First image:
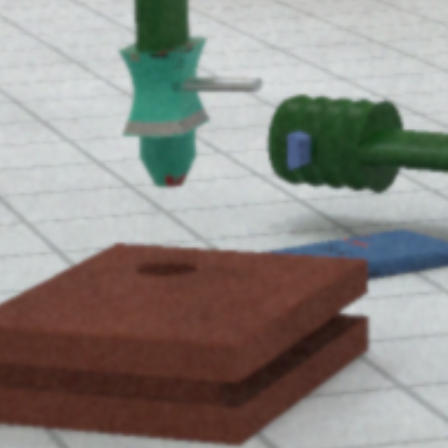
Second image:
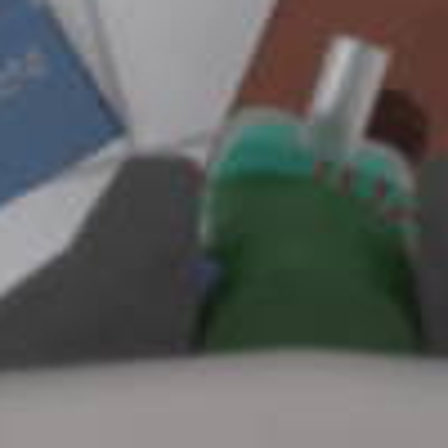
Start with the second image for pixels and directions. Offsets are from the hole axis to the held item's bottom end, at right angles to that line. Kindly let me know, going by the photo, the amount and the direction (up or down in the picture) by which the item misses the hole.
Up, 1 mm
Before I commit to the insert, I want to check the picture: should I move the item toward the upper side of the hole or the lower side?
Move it toward the lower side in the picture.
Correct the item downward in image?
Yes
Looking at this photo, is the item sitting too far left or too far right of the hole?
It's sitting too far left.
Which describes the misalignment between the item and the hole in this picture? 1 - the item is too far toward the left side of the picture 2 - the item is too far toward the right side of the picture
1
